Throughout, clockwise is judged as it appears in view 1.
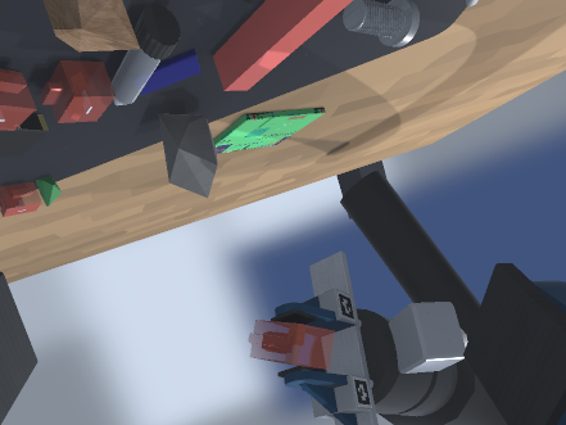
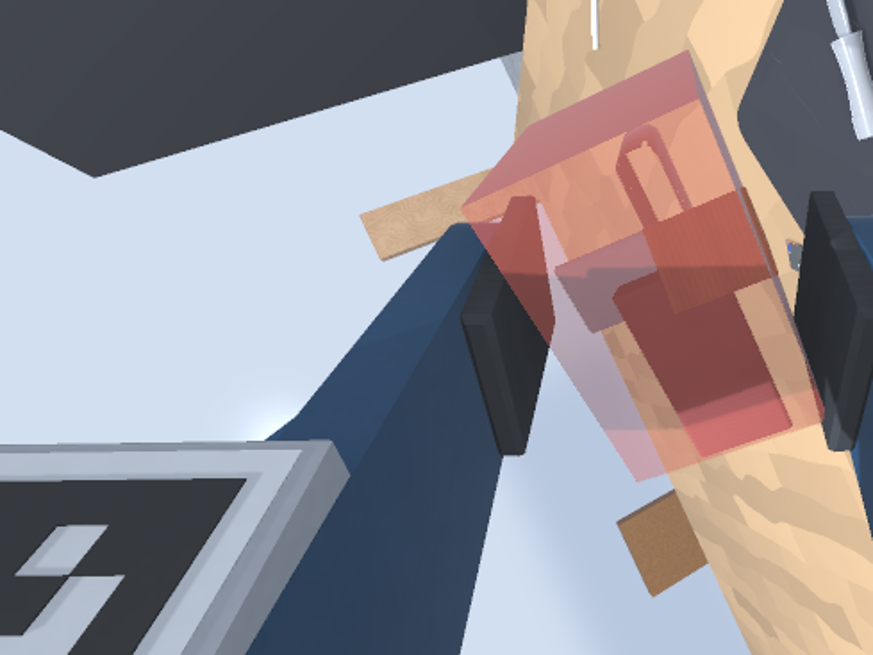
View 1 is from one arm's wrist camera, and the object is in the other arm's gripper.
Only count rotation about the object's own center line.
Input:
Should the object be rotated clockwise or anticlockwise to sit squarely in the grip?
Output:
anticlockwise
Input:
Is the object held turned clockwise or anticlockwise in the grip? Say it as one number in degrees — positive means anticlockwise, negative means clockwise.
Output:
-23
